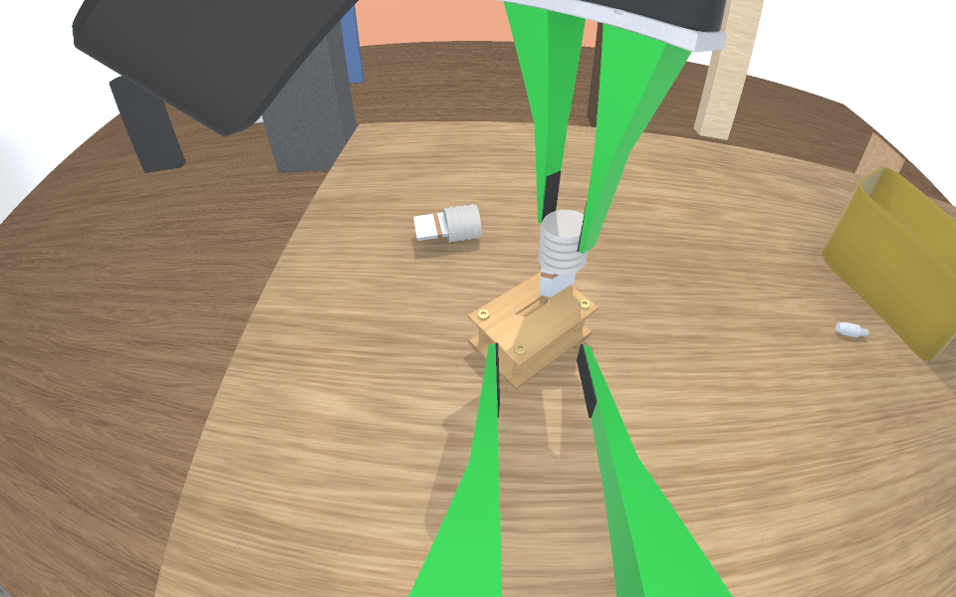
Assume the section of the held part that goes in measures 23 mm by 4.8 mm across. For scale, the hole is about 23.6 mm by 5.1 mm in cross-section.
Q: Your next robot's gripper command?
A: Swing the held part's top 2.3° to the right, pivoting on its leading end. Turn it 2.1° anticlockwise, as seen from its top. Shift the held part 10.3 mm to the left and 12.2 mm nearer to the camera. Then slide it straight in.
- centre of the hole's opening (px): [535, 305]
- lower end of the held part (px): [558, 287]
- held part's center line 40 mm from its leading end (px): [566, 224]
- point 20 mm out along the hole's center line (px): [539, 276]
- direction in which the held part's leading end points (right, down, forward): [0.04, 0.69, 0.72]
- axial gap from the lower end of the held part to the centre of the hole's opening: 2.7 mm
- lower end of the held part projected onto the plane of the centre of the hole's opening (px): [558, 291]
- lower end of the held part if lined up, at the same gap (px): [535, 301]
